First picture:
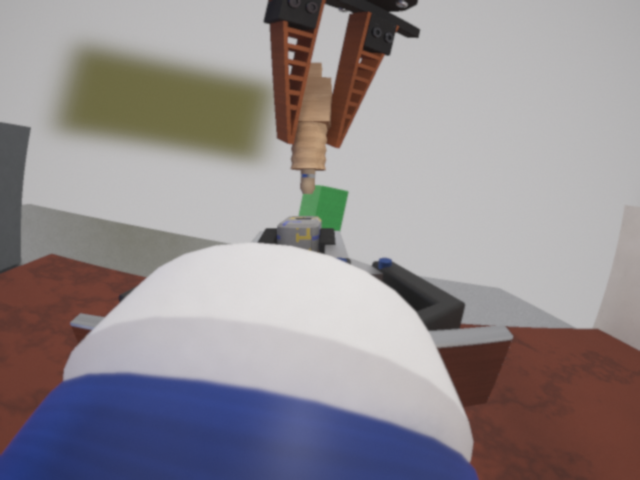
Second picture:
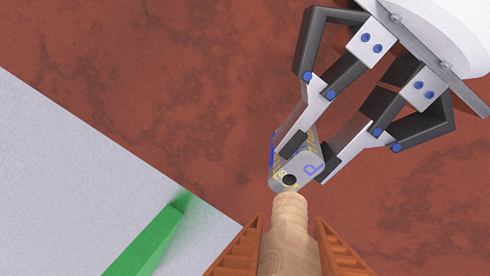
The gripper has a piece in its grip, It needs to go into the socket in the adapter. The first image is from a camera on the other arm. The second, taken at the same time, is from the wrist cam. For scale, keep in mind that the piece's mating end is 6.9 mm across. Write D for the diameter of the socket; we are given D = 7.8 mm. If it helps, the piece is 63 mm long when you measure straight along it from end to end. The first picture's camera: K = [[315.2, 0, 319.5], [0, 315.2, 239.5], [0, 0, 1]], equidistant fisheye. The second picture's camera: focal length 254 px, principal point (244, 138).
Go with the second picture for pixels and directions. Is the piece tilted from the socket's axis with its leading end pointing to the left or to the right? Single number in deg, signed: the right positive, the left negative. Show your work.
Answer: Leading end at (290, 189)
30 mm back along its center line: (288, 236)
If it were straight, that would be at (292, 235)
The difference has a component of 3.6 px to the left
At about 2.4 px/mm, that's 3.6 / 2.4 = 1.5 mm
Its back end leans asin(1.5 / 30) = 3° that way, so its leading end points to the right
Answer: +3

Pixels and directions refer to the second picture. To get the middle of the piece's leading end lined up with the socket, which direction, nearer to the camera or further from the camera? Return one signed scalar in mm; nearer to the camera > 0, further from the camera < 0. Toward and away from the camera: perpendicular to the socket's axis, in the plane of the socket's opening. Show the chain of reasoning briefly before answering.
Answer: The second picture: leading end at (290, 189), socket at (289, 179)
The first picture: leading end at (307, 194), socket at (303, 218)
Let g be the gap along the axis, d the offset away from the second picture's camera, and s the offset to the right in the second picture
s ≈ 0.4 mm
In the second picture it looks 4.7 mm out along the axis: 0.61 g + 0.79 d = 4.7
In the first picture it looks 11.4 mm out along the axis: 0.99 g + 0.09 d - 0.07 s = 11.4
Solving: g = 11.8 mm, d = -3.2 mm
Answer: -3.2
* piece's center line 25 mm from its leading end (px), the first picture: (309, 140)
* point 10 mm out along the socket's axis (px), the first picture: (303, 197)
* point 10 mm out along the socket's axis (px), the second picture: (289, 191)
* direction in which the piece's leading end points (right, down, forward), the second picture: [0.18, -0.50, 0.85]
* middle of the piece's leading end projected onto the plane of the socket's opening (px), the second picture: (289, 175)
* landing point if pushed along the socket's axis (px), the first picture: (307, 219)
